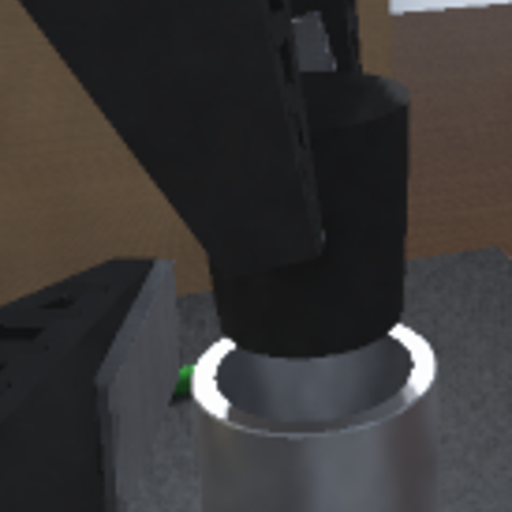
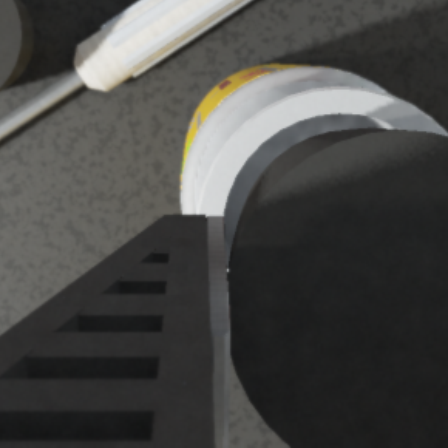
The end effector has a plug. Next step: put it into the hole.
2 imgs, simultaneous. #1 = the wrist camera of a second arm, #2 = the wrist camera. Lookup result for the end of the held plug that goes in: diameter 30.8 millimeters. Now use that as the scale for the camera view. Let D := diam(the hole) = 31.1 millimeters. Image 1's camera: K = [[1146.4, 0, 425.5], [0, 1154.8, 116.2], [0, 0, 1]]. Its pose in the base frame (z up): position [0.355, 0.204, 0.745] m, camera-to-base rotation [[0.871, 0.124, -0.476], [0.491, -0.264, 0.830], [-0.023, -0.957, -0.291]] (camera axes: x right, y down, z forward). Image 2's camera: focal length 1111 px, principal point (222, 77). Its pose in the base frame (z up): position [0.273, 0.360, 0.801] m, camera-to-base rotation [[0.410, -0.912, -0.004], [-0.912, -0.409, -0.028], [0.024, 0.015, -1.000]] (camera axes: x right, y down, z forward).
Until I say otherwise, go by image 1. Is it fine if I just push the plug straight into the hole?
Yes. It's lined up and straight, so slide it straight in.
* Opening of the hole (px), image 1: (314, 367)
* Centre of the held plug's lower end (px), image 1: (311, 314)
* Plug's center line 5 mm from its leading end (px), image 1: (309, 284)
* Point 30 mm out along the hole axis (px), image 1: (304, 185)
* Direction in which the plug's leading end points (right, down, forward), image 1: [0.03, 0.96, 0.29]
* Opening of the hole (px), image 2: (341, 232)
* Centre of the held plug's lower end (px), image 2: (351, 244)
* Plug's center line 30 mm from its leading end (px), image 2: (394, 298)
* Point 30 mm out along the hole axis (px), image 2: (379, 277)
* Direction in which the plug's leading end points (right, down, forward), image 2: [-0.02, -0.02, 1.00]
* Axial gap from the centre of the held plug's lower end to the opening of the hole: 9 mm
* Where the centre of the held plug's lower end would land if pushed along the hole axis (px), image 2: (341, 232)
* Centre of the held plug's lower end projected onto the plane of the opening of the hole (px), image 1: (314, 367)
